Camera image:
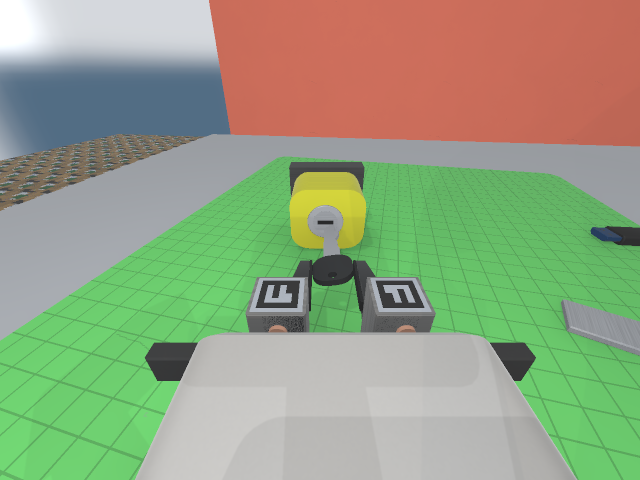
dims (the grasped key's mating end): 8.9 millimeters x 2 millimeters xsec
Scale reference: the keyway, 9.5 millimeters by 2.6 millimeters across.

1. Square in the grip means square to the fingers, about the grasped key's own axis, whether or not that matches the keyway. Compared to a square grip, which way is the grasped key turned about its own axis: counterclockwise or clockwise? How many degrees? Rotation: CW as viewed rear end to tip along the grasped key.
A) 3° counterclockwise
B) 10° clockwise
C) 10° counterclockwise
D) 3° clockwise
C
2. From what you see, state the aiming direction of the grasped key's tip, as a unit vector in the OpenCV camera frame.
[0.03, -0.52, 0.85]
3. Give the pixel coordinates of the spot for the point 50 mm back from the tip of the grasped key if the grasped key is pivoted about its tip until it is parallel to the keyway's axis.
(336, 282)
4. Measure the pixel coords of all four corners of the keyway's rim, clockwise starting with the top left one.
(317, 220), (333, 220), (333, 224), (317, 224)
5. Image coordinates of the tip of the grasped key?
(332, 226)
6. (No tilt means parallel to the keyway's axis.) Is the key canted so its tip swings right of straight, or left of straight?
Right
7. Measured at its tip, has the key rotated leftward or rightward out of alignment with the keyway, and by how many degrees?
Rightward, 2°
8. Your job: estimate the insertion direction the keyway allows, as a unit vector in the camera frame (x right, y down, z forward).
[0.00, -0.52, 0.85]
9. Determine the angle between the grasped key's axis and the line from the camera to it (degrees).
29°
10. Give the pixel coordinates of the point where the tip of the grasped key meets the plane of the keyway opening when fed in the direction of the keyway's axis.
(331, 222)
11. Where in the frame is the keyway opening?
(325, 222)
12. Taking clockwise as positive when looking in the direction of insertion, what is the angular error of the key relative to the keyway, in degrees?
-10°
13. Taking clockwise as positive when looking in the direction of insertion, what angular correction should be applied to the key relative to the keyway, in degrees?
10°
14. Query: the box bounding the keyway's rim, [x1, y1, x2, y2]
[317, 220, 333, 224]
